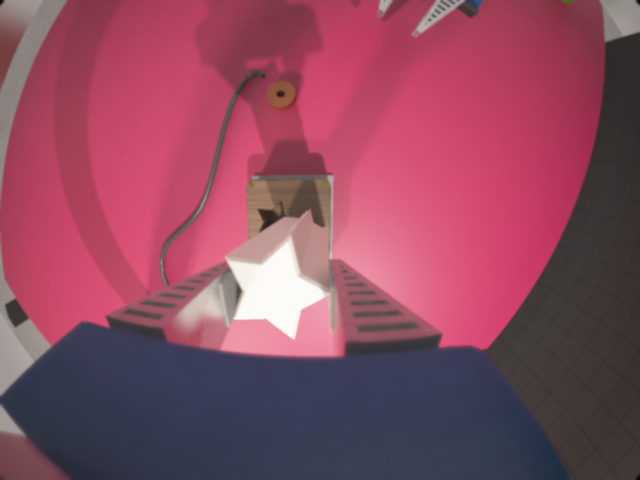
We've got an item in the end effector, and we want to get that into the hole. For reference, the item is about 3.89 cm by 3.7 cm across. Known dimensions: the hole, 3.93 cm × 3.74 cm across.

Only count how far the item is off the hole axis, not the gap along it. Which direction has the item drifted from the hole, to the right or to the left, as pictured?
It has drifted to the right.

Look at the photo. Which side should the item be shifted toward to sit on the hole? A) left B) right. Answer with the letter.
A

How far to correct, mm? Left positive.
26.2 mm

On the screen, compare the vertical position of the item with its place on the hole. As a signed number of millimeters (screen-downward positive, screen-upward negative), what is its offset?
+7.3 mm

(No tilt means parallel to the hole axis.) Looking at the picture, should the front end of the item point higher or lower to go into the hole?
higher

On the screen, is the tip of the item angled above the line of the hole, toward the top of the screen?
No

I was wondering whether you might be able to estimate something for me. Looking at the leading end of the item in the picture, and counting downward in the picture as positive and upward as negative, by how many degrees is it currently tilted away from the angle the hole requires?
+3°
